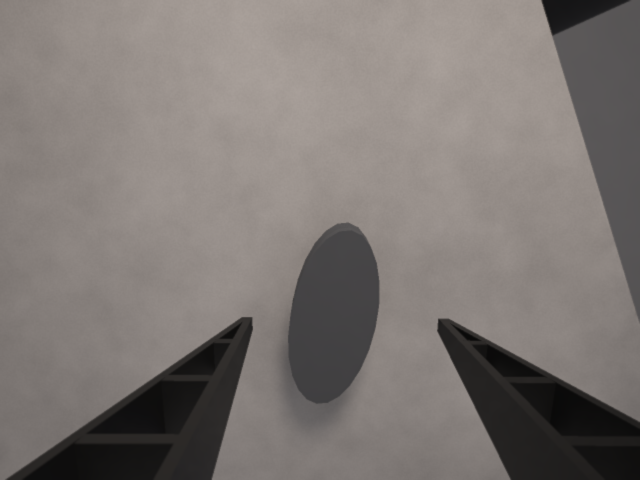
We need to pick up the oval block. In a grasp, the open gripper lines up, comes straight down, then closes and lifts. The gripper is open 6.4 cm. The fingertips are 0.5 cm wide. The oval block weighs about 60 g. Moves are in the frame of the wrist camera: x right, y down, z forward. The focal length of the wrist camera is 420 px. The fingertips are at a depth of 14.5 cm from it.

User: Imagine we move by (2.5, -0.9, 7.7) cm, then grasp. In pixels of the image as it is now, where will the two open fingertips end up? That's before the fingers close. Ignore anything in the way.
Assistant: (323, 277) and (444, 278)

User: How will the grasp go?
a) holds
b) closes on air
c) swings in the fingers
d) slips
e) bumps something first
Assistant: e

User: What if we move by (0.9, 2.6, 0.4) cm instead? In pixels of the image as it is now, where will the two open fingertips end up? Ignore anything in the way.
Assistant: (281, 393) and (461, 394)

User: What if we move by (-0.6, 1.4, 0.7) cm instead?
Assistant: (239, 359) and (415, 360)

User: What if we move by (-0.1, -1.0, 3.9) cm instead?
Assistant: (264, 283) and (410, 284)

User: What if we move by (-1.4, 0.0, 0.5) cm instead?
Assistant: (215, 320) and (394, 321)

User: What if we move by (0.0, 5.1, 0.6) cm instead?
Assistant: (255, 461) and (432, 461)

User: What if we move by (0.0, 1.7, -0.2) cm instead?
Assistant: (251, 375) and (439, 376)

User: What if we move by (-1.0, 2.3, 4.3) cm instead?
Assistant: (245, 356) and (387, 357)

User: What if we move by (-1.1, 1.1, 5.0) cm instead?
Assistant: (245, 325) and (383, 326)
